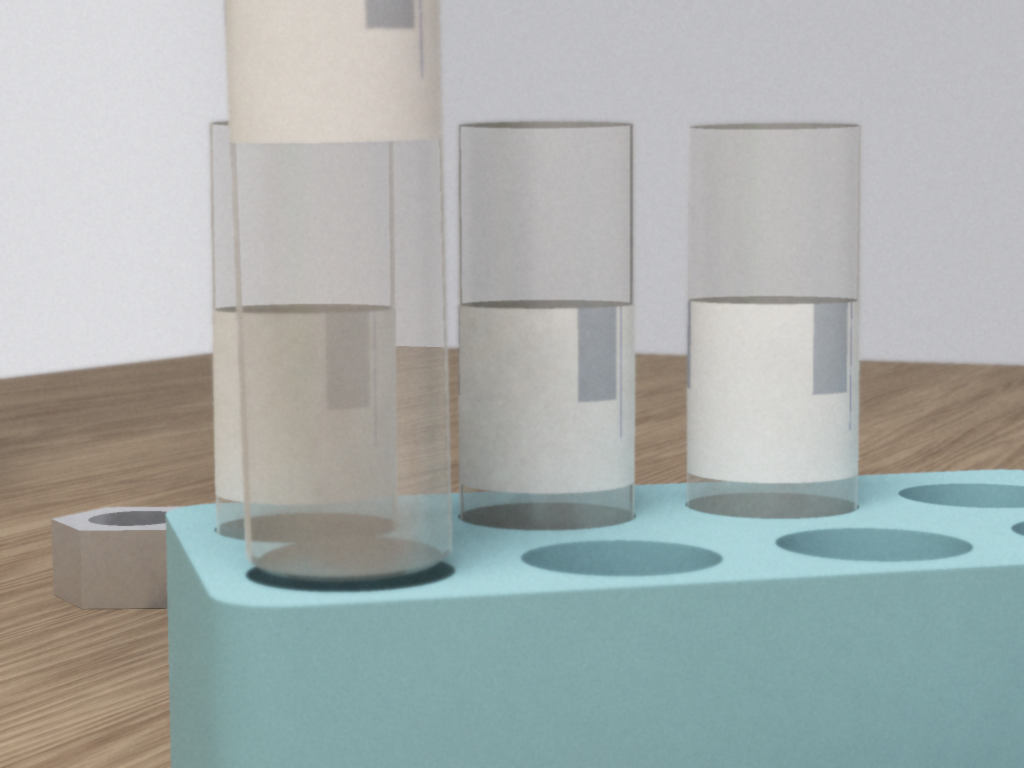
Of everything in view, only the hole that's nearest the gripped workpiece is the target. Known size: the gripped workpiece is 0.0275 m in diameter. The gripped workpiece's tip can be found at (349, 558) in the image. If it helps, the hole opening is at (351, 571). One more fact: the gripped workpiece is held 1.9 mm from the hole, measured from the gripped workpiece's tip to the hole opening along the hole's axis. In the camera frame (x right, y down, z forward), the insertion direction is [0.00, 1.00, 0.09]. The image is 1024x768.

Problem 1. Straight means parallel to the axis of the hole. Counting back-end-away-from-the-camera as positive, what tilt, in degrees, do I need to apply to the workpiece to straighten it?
3 degrees
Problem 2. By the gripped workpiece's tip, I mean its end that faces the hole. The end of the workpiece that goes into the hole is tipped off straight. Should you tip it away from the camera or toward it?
toward
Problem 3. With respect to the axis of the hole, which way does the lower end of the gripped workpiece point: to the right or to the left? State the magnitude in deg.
Right, 1°
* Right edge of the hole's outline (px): (455, 569)
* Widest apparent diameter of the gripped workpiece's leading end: 185 px
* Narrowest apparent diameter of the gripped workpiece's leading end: 44 px
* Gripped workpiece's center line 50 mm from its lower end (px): (338, 183)
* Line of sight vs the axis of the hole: 79°
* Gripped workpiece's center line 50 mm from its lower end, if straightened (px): (345, 182)
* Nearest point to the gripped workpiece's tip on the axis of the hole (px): (350, 558)
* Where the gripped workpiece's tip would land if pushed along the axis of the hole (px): (350, 571)
